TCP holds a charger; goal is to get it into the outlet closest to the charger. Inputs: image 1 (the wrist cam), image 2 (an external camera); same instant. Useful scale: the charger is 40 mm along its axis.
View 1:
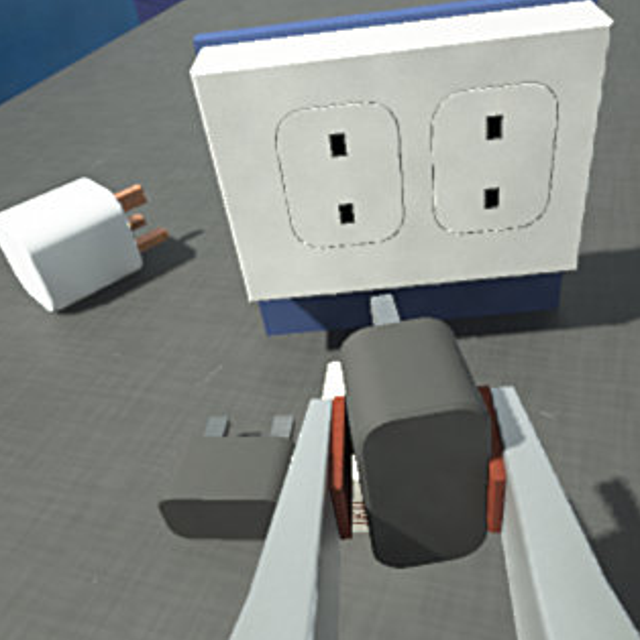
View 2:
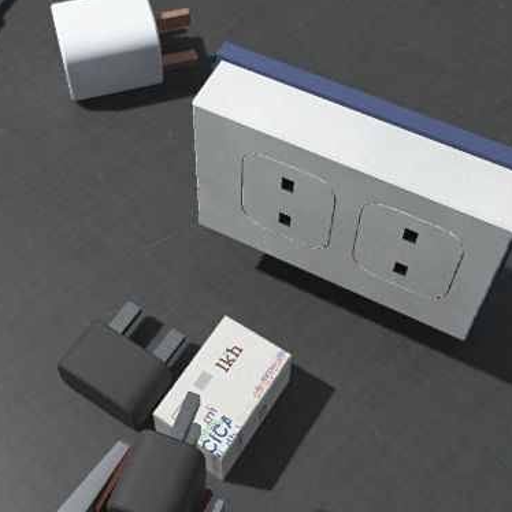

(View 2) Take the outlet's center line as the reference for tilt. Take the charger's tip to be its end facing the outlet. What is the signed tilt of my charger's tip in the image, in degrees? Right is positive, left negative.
-6°
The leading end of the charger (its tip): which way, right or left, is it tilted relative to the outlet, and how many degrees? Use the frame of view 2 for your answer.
Left, 6°
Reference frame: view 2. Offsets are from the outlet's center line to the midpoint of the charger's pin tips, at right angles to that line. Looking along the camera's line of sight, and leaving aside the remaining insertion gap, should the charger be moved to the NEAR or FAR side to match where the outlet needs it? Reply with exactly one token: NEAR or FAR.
FAR
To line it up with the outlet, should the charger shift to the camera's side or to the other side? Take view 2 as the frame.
the other side
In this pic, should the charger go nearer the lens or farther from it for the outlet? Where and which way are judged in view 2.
Farther
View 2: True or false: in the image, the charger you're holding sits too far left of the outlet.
False
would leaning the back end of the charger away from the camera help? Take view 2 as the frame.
yes
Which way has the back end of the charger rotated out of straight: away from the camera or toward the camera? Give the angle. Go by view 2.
Toward the camera, 4°
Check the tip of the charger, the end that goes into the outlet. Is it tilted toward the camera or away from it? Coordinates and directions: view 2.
Away from it
